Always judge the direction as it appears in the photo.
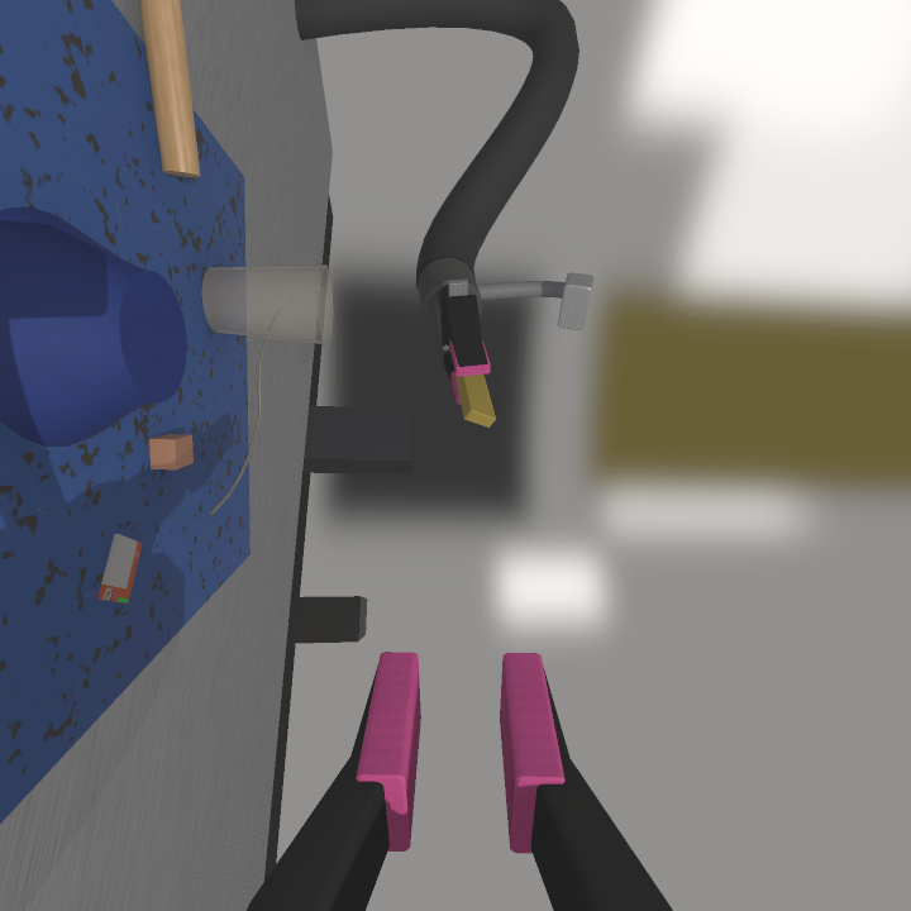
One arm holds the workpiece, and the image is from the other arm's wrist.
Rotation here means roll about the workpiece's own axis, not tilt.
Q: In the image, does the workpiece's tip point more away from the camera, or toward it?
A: toward

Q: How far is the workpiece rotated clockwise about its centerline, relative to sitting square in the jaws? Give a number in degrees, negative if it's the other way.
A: 31
